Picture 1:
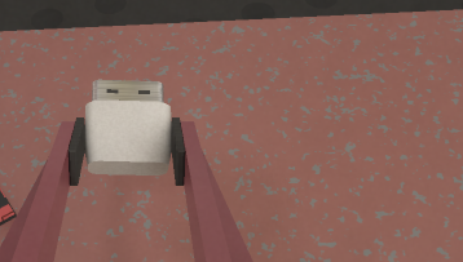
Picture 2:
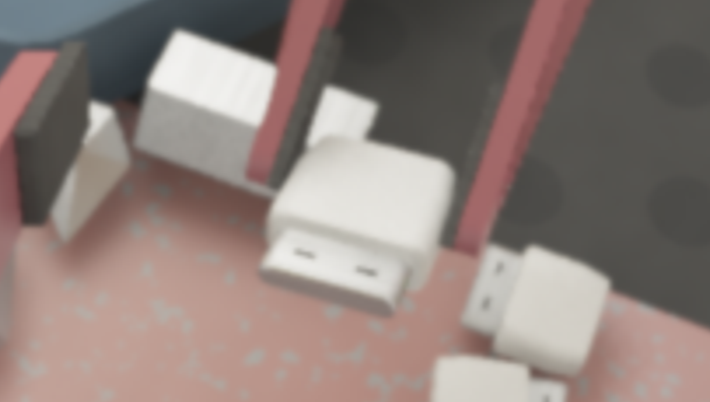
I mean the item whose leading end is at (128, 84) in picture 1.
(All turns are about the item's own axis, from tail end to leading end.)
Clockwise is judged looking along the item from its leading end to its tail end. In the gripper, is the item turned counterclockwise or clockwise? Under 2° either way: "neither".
Counterclockwise
